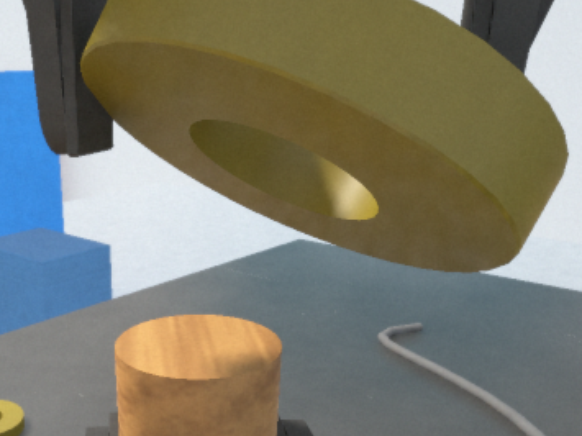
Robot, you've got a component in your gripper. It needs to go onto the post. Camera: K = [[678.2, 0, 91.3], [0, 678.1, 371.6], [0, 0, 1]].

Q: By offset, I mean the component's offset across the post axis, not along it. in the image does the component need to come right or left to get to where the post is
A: left
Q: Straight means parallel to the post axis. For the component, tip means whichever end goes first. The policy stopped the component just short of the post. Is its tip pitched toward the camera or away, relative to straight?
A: Its tip is pitched toward the camera.
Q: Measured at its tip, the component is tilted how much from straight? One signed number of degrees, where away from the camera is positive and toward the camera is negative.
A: -24.4°
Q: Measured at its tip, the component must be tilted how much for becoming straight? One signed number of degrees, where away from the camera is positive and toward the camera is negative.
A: +24.4°
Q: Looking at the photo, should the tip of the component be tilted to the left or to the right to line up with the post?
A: To the right.
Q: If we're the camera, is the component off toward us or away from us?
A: toward us
